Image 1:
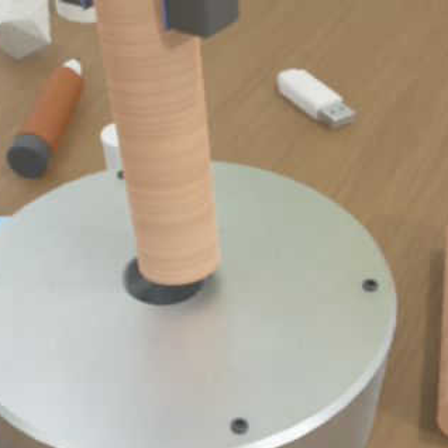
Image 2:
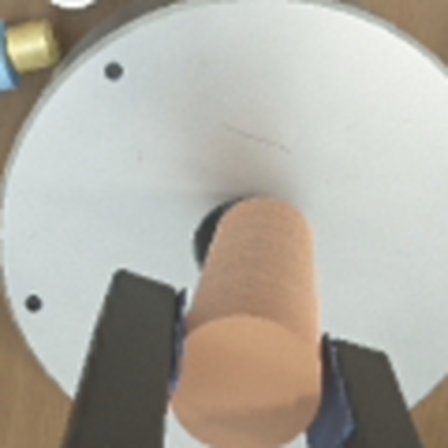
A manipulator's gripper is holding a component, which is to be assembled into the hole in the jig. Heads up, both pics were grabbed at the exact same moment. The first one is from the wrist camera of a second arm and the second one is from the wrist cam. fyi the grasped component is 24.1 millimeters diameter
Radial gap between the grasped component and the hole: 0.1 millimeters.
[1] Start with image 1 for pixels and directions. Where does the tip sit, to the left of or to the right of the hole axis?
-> right
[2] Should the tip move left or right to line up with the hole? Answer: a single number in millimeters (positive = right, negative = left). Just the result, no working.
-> -5
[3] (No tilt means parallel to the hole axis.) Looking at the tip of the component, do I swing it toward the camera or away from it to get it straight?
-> Away
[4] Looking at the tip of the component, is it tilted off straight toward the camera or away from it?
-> Toward
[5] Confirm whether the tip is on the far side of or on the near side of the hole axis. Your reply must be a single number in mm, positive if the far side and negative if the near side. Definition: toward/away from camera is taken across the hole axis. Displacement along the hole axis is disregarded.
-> 1
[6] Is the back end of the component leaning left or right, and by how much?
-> Left, 4°
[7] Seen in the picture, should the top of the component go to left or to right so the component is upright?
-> right
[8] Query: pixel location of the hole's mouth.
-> [164, 275]
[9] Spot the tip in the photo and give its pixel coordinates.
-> [179, 262]
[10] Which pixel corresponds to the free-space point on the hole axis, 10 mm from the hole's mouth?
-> [162, 249]
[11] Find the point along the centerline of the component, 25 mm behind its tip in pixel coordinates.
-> [169, 184]
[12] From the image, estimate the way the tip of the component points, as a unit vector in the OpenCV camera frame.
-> [0.12, 0.77, 0.63]
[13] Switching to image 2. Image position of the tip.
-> [263, 244]
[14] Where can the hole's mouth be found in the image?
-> [245, 246]
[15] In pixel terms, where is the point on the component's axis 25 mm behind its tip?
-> [259, 271]
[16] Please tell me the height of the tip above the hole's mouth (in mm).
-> 4
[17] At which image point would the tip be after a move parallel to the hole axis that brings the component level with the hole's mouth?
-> [262, 237]
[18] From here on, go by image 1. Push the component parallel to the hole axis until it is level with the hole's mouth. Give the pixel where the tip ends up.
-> [180, 273]
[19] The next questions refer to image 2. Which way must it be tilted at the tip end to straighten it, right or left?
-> left
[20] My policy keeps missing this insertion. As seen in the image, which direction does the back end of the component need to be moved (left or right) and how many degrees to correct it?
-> Right, 5 degrees
